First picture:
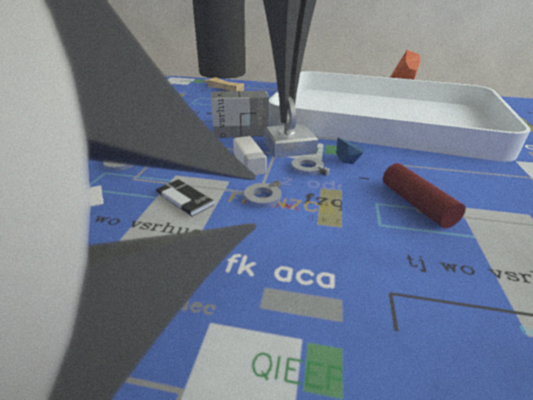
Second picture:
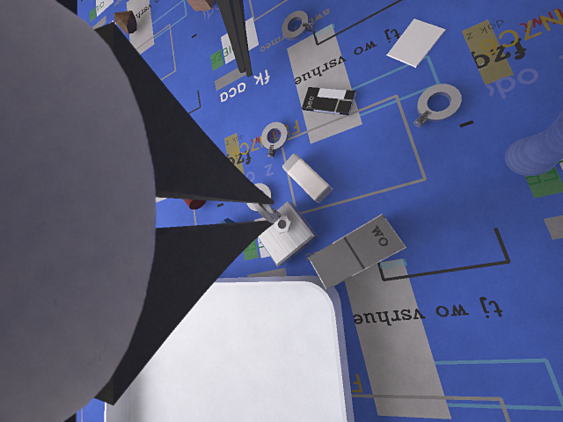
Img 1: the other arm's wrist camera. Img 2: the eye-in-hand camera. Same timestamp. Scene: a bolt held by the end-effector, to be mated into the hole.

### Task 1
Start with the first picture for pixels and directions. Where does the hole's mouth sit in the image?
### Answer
(286, 131)
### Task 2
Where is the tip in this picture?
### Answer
(287, 133)
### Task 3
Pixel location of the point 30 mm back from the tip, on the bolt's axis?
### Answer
(290, 100)
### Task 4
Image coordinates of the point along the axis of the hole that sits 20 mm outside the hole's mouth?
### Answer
(287, 107)
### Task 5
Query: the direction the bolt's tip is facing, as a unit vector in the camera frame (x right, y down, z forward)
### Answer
[-0.03, 0.66, 0.75]
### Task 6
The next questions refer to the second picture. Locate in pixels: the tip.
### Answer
(277, 215)
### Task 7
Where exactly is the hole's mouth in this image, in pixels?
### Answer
(281, 224)
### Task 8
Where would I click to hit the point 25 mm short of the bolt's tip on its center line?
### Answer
(259, 204)
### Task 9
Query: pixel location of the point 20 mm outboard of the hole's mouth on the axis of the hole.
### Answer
(270, 222)
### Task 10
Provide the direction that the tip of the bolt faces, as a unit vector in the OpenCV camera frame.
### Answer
[0.48, 0.32, 0.82]
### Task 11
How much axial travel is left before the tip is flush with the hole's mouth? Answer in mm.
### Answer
1 mm
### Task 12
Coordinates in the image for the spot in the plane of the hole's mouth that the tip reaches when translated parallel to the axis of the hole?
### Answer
(278, 216)
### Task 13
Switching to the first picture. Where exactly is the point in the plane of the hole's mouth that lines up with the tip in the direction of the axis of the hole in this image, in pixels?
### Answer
(287, 134)
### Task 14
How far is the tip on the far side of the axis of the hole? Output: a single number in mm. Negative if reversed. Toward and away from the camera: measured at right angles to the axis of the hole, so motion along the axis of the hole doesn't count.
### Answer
-7
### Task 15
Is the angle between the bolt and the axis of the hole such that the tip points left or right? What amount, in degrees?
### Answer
left, 2 degrees
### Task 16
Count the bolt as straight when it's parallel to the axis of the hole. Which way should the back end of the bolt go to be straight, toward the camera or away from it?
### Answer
Away from the camera, by 15°.
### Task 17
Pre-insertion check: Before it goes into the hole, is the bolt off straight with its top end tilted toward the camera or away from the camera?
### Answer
Its top end is tilted 15° toward the camera.
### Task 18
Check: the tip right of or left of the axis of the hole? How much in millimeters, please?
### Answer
right, 1 mm
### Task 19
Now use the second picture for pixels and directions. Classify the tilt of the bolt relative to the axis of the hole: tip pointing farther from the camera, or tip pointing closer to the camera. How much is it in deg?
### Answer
closer, 9 degrees
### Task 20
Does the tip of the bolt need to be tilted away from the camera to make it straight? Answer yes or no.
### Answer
yes
